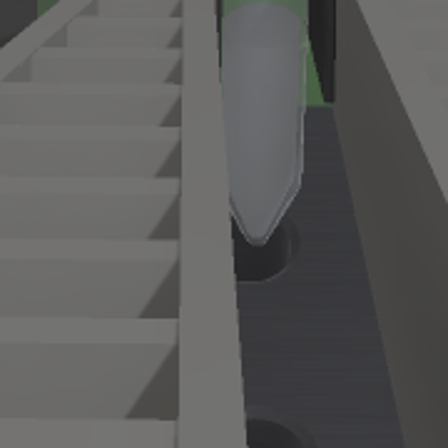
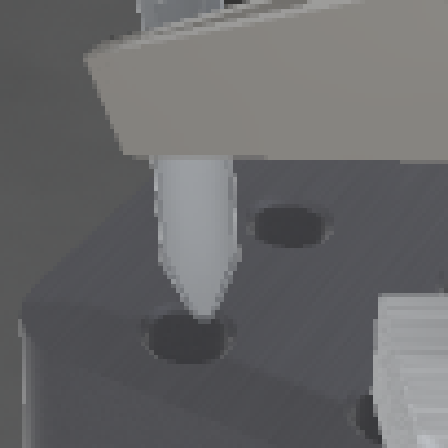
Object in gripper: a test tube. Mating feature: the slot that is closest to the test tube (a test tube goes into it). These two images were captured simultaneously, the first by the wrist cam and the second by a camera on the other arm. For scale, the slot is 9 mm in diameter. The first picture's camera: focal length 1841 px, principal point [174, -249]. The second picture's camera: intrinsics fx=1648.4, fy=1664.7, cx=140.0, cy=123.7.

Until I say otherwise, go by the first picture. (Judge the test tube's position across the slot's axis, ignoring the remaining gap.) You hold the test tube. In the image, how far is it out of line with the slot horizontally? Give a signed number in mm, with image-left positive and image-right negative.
-1 mm

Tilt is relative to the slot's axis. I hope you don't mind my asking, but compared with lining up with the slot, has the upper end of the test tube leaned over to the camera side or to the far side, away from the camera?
Far side

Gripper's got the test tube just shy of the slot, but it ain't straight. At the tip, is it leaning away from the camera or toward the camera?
Toward

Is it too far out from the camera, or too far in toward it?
Too far in toward the camera, 1 mm.
